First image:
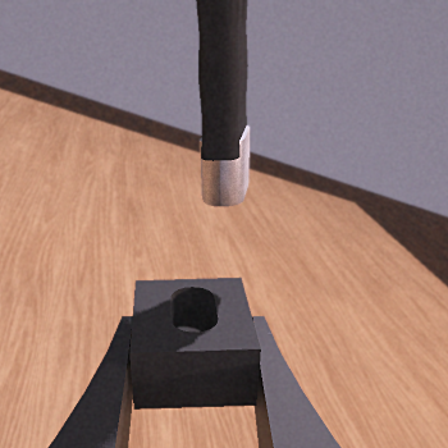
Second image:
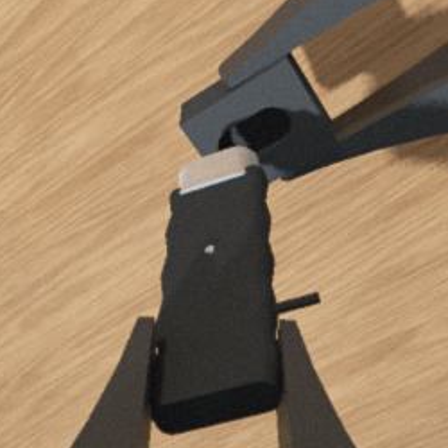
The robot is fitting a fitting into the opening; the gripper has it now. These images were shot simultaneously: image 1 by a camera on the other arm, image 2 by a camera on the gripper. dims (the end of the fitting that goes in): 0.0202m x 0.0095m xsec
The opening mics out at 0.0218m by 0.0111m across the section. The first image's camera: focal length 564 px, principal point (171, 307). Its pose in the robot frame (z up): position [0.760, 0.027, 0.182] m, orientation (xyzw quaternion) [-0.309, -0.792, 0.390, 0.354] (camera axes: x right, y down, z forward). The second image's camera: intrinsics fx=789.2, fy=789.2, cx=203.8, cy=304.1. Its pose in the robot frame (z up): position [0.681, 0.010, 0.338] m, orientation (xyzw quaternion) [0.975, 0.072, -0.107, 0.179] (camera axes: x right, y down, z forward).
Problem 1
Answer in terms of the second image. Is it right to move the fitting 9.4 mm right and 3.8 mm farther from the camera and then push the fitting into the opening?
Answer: No. Swing the fitting's tail end 3° closer to the camera, pivoting on its tip. Roll it 13° counterclockwise, as seen from its tail end. Then make that move, and guide it straight in.

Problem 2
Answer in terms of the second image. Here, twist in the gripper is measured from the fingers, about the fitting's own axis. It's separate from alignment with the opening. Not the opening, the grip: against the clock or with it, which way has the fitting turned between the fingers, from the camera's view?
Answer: against

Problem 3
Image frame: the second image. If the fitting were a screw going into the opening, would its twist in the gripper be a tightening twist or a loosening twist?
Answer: It would be a loosening twist of 21 degrees.
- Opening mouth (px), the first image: (193, 308)
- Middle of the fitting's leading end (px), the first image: (226, 193)
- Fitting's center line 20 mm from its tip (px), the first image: (225, 102)
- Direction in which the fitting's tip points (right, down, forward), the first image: [0.06, 0.87, 0.48]
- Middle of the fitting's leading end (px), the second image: (218, 169)
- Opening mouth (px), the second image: (254, 136)
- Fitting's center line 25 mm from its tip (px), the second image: (218, 225)
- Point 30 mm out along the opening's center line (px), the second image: (258, 187)
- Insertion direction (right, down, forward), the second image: [0.02, -0.59, 0.81]
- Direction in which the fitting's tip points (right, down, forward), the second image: [0.02, -0.62, 0.78]
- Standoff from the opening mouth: 26.9 mm
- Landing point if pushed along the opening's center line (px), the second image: (219, 125)
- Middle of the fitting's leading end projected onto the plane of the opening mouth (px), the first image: (223, 294)
